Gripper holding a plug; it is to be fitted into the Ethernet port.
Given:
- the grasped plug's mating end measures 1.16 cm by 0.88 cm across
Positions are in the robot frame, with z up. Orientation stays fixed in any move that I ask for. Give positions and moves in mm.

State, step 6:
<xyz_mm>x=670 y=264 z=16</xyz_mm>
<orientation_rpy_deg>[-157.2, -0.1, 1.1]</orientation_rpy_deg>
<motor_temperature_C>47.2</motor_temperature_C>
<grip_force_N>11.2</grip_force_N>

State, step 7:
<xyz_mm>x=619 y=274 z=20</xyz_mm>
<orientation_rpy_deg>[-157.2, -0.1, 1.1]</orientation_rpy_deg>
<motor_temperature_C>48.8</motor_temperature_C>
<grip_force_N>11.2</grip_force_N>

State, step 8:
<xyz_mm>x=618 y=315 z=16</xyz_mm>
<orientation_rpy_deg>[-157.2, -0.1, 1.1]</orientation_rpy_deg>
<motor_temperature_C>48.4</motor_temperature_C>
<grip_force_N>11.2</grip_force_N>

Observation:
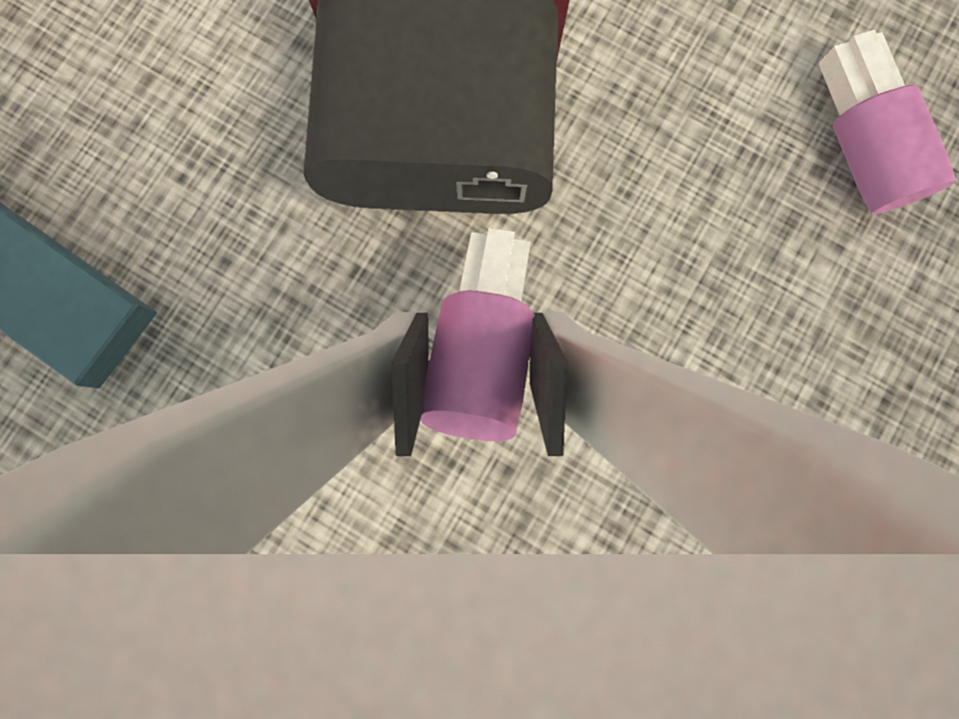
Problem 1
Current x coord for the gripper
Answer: 618
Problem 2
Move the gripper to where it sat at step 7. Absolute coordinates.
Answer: x=619 y=274 z=20
